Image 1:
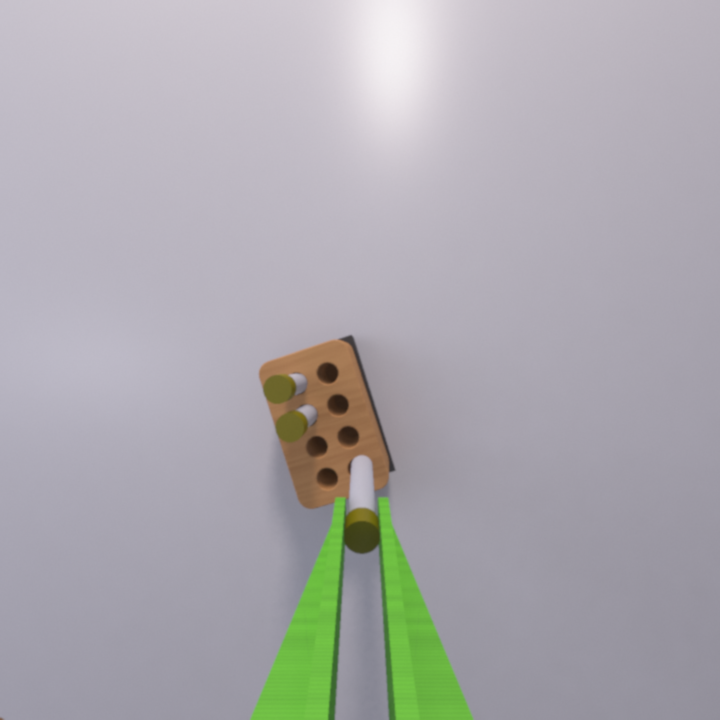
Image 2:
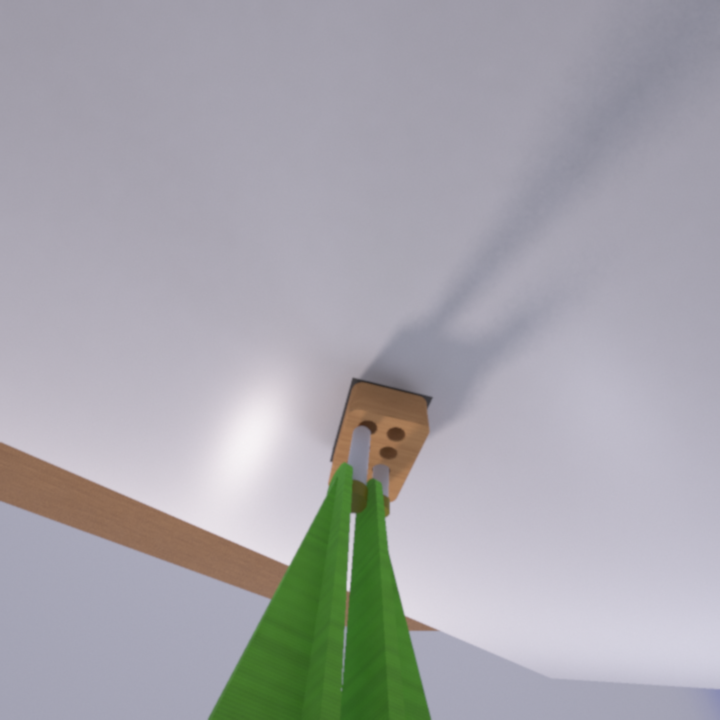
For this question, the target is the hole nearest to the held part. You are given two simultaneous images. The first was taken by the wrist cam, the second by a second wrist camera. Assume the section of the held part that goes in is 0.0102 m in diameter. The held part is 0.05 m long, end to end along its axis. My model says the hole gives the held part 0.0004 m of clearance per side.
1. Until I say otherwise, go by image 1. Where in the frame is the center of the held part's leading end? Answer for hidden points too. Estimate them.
[361, 464]
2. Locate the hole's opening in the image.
[358, 469]
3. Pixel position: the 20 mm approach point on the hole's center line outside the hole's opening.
[354, 486]
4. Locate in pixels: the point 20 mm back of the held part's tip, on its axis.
[361, 487]
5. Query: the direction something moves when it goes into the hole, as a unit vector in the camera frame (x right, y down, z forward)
[0.08, 0.00, 1.00]
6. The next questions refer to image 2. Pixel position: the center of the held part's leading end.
[362, 432]
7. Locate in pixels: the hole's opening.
[367, 427]
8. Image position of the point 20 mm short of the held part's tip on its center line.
[358, 456]
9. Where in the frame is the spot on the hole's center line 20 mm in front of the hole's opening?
[365, 455]
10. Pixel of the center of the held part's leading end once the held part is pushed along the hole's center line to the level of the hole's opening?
[362, 430]
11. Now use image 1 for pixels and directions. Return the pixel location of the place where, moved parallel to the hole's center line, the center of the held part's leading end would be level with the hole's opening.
[362, 462]
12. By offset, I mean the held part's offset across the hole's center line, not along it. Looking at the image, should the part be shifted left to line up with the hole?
Yes
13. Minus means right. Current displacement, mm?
-1 mm
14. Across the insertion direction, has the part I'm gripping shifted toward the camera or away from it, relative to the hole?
It has shifted toward the camera.
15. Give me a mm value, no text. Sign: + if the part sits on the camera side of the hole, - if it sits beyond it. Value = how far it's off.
4
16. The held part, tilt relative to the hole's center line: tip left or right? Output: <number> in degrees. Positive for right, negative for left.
-6
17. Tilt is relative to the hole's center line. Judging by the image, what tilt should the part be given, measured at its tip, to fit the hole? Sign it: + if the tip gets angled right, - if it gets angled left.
6°
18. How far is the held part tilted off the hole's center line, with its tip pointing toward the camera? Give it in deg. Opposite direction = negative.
7
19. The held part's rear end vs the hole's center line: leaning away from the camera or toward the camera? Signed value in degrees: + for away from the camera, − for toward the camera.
7
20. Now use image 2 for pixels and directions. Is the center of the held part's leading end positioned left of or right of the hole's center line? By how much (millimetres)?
3 mm left
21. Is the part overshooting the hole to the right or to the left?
left
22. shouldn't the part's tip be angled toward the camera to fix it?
yes
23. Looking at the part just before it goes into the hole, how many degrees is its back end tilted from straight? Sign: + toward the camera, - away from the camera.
+10°
